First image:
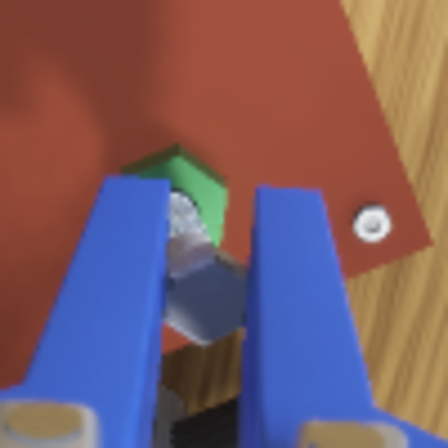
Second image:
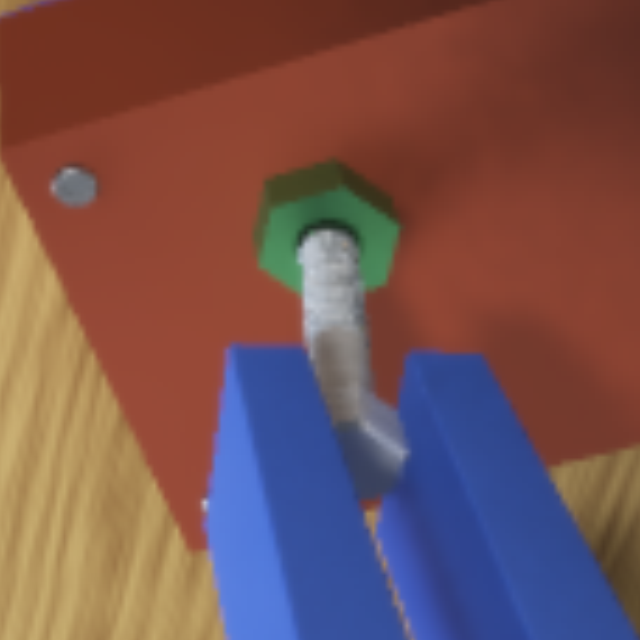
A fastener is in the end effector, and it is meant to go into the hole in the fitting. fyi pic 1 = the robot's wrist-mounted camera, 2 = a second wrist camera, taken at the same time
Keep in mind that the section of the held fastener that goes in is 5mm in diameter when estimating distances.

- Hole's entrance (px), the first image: (171, 214)
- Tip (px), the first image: (171, 213)
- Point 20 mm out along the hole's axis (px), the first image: (179, 287)
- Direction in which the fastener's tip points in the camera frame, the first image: [-0.18, -0.37, 0.91]
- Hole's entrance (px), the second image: (328, 246)
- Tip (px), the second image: (329, 251)
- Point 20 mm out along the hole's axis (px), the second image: (370, 409)
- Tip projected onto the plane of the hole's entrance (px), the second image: (328, 248)
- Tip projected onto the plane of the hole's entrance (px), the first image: (171, 212)
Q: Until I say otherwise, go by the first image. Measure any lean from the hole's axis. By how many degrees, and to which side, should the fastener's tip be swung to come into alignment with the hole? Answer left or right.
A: 5.7 degrees, right
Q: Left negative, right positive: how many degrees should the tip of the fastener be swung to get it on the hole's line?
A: 5.7°
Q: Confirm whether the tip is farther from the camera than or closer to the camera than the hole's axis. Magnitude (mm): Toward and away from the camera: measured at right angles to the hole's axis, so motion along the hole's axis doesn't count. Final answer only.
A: Closer, 0.2 mm
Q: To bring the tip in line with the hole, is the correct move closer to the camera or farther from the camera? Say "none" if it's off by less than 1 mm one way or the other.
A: none
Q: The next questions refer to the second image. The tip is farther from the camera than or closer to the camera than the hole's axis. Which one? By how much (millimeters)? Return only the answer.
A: Farther, 0.2 mm
